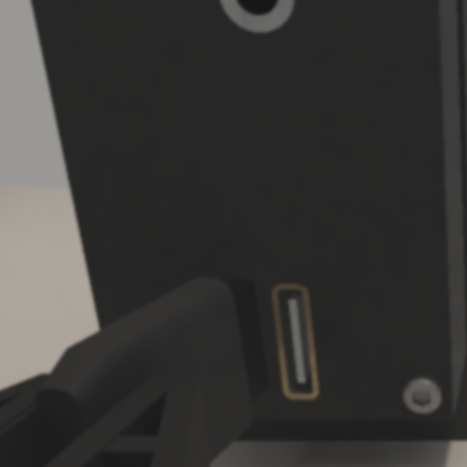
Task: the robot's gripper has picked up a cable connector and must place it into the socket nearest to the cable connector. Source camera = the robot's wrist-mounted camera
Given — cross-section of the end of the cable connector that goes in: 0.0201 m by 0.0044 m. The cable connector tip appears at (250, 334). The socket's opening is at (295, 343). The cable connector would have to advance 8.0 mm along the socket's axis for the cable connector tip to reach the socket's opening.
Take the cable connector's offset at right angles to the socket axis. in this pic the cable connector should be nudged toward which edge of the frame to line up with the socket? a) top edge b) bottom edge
b

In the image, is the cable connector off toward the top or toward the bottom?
Top

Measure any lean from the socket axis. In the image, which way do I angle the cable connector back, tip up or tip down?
Tip down

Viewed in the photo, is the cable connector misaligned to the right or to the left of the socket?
Left

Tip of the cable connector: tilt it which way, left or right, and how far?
10° to the left

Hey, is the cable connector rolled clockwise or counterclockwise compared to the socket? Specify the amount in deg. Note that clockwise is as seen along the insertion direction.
0 degrees

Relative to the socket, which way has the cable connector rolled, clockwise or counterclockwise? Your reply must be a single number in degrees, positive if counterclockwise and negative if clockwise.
0

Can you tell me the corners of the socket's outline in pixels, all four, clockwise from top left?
(276, 289), (302, 289), (314, 394), (289, 394)

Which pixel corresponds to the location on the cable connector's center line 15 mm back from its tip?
(199, 372)

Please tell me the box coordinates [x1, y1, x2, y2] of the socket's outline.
[276, 289, 314, 394]

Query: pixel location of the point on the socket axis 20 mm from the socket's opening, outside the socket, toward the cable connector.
(259, 389)

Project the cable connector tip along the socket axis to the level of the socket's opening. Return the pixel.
(266, 318)
